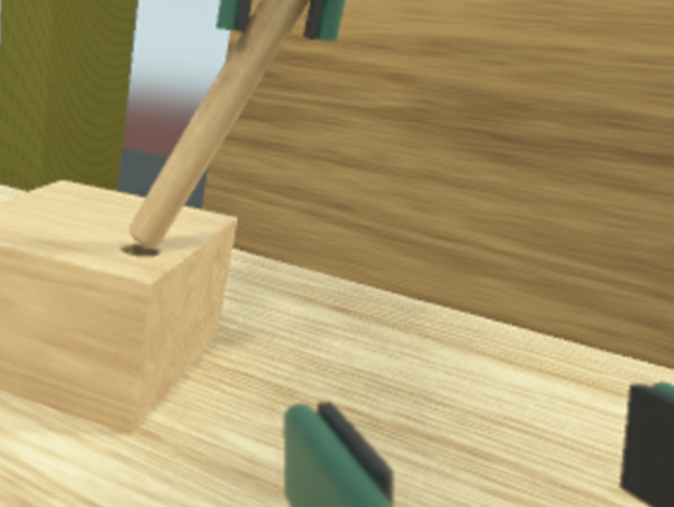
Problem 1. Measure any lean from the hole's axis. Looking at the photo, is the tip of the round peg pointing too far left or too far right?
It's pointing too far left.
